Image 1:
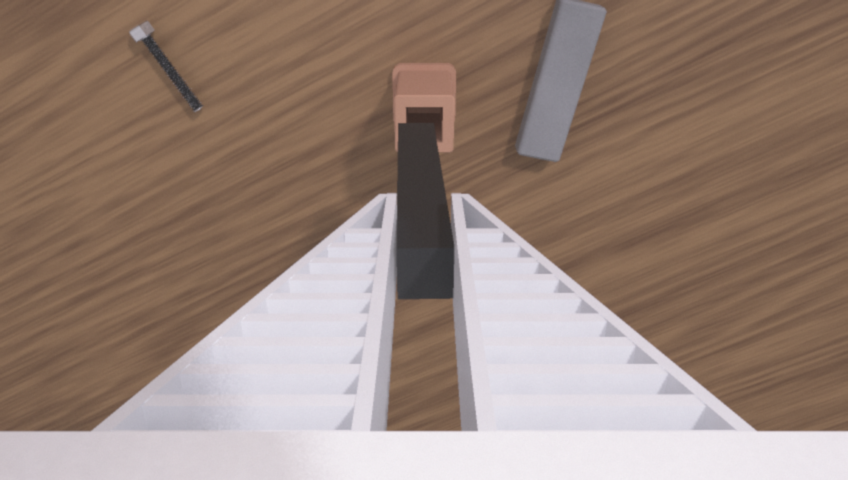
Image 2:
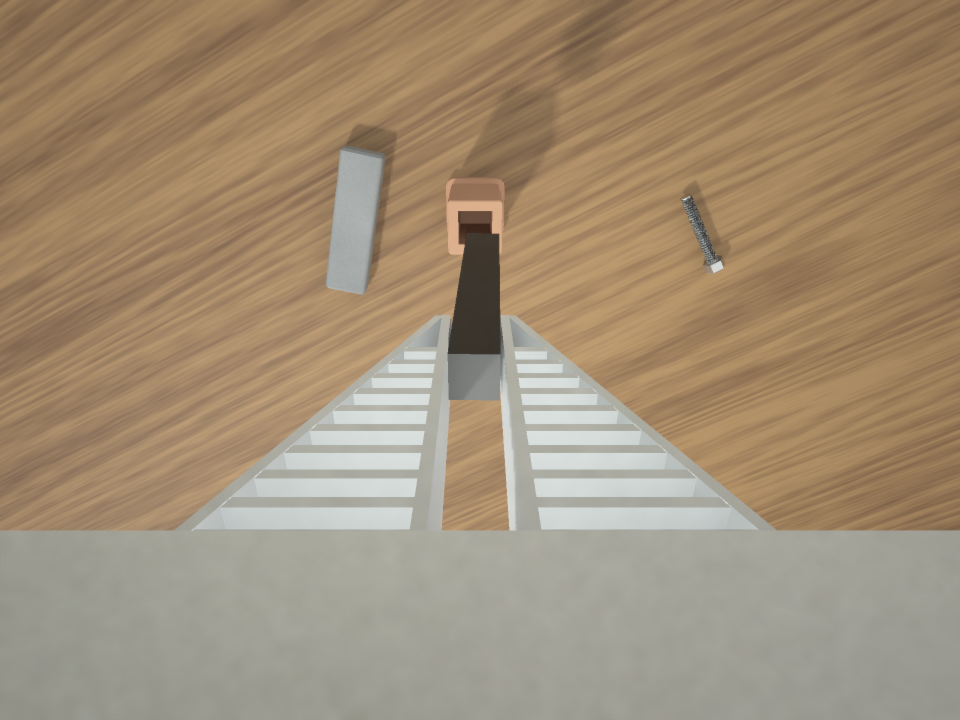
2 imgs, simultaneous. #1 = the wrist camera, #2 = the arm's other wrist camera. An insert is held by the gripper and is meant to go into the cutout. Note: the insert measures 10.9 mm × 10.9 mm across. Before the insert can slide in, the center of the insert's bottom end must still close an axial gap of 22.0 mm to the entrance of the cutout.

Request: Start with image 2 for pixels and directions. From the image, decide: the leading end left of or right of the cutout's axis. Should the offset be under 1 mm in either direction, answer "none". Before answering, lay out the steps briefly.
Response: Leading end at [482, 249], cutout at [475, 227]
Gap along the axis ≈ 22.0 mm
Pushed straight in, it lands at [482, 233]
Its miss has a component of 7.0 px right
Scale that way ≈ 2.73 px/mm
Offset = 7.0 / 2.73 = 2.6 mm
So: Right
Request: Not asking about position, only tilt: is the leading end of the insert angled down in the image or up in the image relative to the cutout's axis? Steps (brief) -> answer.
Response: Leading end at [482, 249]
50 mm back along its center line: [478, 306]
If it were straight, that would be at [484, 299]
The difference has a component of 7.1 px down in the image
At about 3.61 px/mm, that's 7.1 / 3.61 = 2.0 mm
Its tail end leans asin(2.0 / 50) = 2° that way, so its leading end points up in the image
So: Up
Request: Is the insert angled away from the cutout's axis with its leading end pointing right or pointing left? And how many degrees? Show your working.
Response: Leading end at [482, 249]
50 mm back along its center line: [478, 306]
If it were straight, that would be at [484, 299]
The difference has a component of 6.0 px left
At about 3.83 px/mm, that's 6.0 / 3.83 = 1.6 mm
Its tail end leans asin(1.6 / 50) = 2° that way, so its leading end points right
So: Right, 2°
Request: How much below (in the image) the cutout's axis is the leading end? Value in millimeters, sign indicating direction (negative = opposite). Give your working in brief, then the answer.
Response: Leading end at [482, 249], cutout at [475, 227]
Gap along the axis ≈ 22.0 mm
Pushed straight in, it lands at [482, 233]
Its miss has a component of 5.4 px down in the image
Scale that way ≈ 2.71 px/mm
Offset = 5.4 / 2.71 = 2.0 mm
So: 2.0
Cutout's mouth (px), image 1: [424, 124]
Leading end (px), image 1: [415, 140]
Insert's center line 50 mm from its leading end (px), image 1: [420, 200]
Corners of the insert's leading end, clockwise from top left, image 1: [397, 123], [433, 122], [433, 157], [398, 157]
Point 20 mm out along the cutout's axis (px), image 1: [424, 144]
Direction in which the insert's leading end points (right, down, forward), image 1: [-0.03, -0.42, 0.91]
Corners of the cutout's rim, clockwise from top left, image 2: [458, 210], [492, 210], [491, 244], [458, 244]
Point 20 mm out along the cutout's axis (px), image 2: [475, 241]
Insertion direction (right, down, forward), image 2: [0.00, -0.42, 0.91]
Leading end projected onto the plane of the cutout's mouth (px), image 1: [416, 118]
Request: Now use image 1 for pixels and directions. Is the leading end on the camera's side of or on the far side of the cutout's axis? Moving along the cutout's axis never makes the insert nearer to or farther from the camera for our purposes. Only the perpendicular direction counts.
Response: Camera's side
